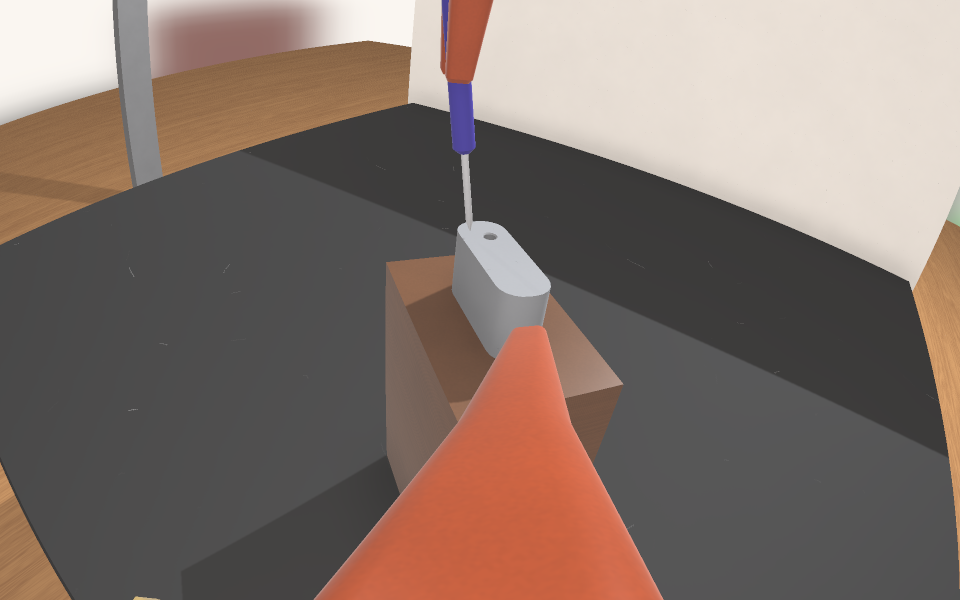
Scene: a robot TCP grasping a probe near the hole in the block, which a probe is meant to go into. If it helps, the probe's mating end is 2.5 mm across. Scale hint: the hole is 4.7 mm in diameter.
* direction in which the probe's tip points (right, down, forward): [0.05, 0.82, 0.57]
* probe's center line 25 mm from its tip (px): (465, 165)
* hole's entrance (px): (489, 236)
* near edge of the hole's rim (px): (489, 239)

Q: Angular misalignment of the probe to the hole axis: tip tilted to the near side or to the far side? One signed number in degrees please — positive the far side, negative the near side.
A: 1
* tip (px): (469, 230)

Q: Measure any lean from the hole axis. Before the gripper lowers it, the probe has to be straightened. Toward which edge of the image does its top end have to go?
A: Right

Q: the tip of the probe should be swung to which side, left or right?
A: left

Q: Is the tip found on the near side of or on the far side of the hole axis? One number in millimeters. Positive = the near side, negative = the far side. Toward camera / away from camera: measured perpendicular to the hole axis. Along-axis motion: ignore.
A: 2.2
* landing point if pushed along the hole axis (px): (469, 236)
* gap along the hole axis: 2.4 mm
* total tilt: 9°
